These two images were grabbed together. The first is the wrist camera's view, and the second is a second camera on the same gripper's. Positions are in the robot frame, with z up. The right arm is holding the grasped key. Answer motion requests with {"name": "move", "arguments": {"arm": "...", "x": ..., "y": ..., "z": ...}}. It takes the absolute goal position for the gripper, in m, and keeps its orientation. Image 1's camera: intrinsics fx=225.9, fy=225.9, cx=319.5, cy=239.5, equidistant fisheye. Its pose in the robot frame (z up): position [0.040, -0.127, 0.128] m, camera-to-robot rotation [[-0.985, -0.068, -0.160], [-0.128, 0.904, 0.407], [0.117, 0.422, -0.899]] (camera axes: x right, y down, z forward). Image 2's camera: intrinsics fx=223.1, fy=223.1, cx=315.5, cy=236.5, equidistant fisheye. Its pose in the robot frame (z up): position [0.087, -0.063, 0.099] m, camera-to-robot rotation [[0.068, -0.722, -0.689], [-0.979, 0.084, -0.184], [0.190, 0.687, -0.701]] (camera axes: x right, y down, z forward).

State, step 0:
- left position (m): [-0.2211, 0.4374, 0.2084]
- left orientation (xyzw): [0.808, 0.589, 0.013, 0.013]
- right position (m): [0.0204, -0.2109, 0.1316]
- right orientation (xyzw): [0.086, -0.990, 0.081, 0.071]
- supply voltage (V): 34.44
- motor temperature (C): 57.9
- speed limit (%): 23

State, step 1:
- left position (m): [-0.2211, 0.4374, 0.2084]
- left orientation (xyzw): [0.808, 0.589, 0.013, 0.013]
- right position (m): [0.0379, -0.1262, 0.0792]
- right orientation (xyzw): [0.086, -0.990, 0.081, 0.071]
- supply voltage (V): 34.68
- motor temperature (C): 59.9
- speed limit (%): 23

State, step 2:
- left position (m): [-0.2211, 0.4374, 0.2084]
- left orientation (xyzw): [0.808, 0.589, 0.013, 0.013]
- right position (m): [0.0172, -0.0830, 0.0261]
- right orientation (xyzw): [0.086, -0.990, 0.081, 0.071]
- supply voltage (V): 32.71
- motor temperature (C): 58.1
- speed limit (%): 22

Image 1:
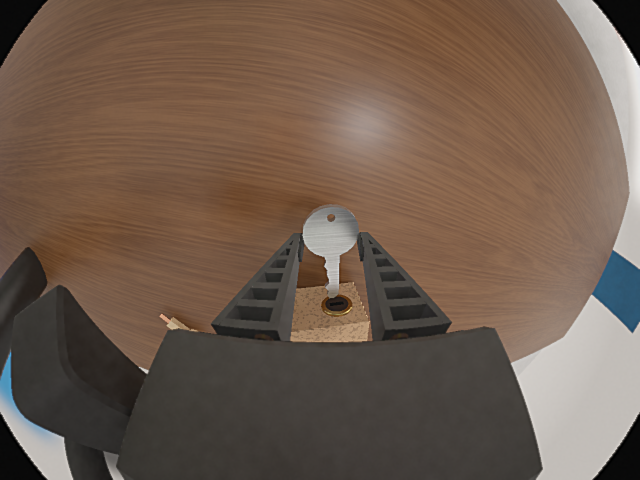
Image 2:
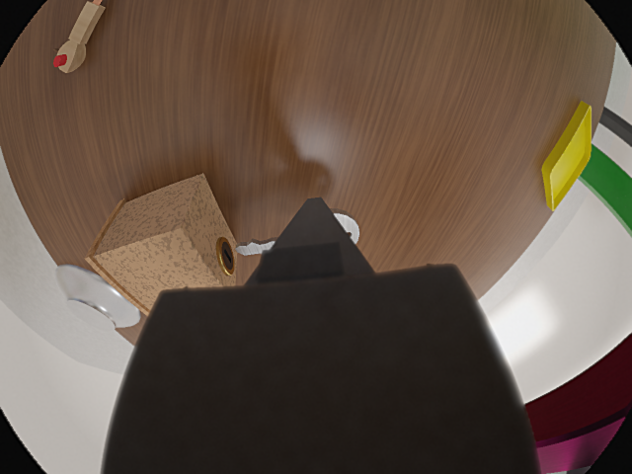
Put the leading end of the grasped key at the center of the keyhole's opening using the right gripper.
{"name": "move", "arguments": {"arm": "right", "x": 0.0130, "y": -0.0777, "z": 0.0266}}
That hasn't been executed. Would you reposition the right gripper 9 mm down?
{"name": "move", "arguments": {"arm": "right", "x": 0.0172, "y": -0.0830, "z": 0.0171}}
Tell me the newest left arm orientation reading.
[0.808, 0.589, 0.013, 0.013]
